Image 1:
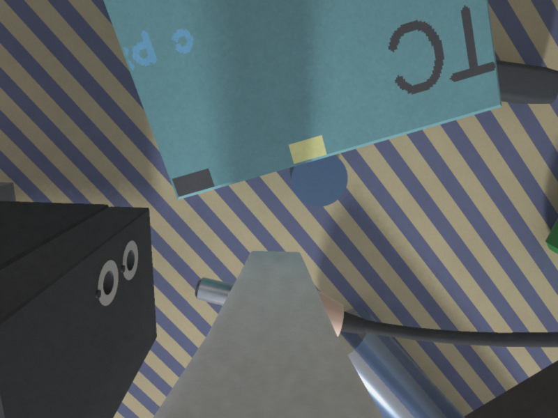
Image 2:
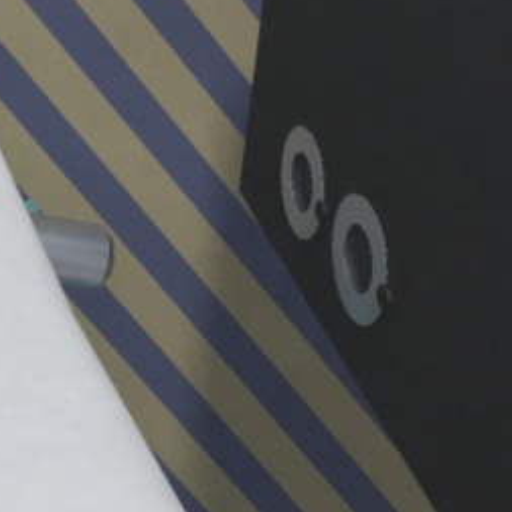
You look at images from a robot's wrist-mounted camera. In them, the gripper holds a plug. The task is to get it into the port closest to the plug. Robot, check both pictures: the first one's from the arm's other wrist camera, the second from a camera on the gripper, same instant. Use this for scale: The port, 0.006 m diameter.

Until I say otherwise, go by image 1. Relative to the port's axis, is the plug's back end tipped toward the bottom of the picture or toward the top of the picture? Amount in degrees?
down, 11°
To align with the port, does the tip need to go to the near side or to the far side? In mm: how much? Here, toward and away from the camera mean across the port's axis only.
far side, 1.0 mm
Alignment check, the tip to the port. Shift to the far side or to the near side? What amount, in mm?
far side, 1.0 mm
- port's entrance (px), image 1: (108, 282)
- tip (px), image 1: (197, 287)
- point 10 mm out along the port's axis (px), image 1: (149, 283)
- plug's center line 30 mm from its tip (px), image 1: (317, 315)
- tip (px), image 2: (106, 257)
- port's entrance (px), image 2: (358, 258)
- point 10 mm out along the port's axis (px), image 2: (243, 255)
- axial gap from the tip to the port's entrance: 22.1 mm
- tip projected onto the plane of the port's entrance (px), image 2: (363, 265)
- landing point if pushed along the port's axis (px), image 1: (106, 284)
